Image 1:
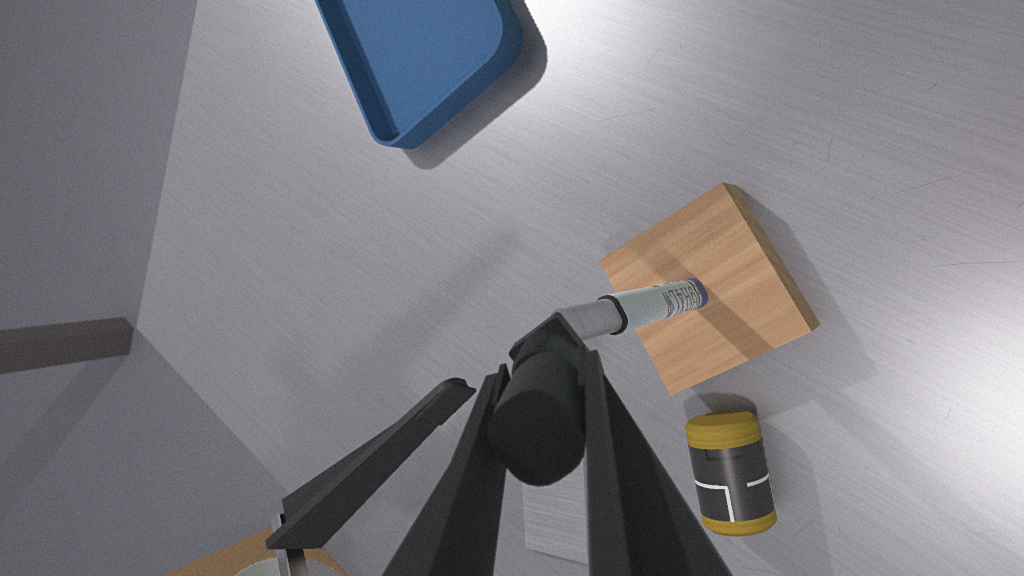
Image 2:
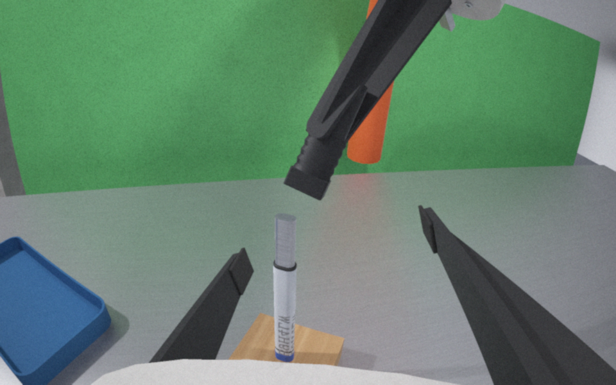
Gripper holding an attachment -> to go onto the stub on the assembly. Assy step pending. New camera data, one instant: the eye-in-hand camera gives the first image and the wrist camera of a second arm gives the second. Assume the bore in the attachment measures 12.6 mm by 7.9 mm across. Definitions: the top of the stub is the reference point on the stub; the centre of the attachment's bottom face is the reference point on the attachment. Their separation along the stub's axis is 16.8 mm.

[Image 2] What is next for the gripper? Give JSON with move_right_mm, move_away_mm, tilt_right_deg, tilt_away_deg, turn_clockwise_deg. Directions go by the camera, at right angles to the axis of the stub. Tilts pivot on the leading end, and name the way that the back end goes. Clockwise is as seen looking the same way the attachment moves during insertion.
{"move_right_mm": -9.5, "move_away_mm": -0.1, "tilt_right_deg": -21, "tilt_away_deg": -15, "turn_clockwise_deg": 6}

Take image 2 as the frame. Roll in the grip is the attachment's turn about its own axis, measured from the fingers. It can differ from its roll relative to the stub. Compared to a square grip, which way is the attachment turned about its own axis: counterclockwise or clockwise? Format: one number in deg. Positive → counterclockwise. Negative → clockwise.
23
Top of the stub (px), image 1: [564, 327]
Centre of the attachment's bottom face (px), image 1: [558, 357]
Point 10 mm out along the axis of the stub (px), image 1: [547, 331]
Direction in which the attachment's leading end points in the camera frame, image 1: [0.15, -0.13, 0.98]
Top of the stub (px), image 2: [285, 217]
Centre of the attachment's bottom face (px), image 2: [304, 190]
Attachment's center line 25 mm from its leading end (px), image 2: [323, 147]
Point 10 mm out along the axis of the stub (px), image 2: [285, 201]
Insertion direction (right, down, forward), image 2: [-0.05, 0.89, 0.45]
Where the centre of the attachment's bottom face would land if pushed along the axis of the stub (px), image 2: [302, 217]
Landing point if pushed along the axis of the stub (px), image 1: [586, 348]
